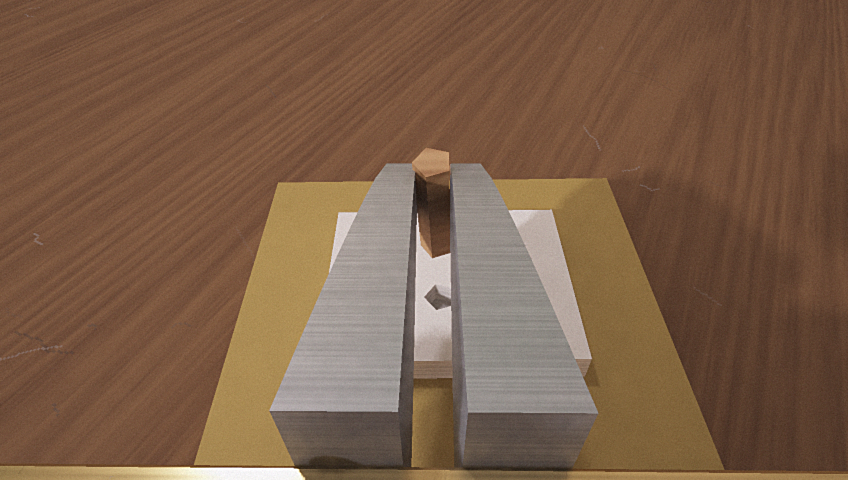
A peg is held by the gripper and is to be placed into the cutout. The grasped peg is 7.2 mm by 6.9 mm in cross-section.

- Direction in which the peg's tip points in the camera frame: [0.05, 0.55, 0.83]
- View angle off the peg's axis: 33°
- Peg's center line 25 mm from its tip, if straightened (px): (438, 155)
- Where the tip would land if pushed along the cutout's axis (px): (436, 299)

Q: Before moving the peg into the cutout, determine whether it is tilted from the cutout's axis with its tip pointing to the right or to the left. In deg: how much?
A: Right, 2°
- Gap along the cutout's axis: 19.9 mm
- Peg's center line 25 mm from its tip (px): (433, 172)

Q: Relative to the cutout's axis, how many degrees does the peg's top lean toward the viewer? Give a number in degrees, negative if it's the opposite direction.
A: +11

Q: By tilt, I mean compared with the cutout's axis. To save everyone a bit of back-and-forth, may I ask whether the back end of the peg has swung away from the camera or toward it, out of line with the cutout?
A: Toward
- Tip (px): (437, 244)

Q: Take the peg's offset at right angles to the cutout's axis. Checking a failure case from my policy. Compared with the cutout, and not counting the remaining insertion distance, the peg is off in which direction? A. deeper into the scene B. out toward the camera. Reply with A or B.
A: B
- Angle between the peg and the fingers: 79°
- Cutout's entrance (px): (441, 296)
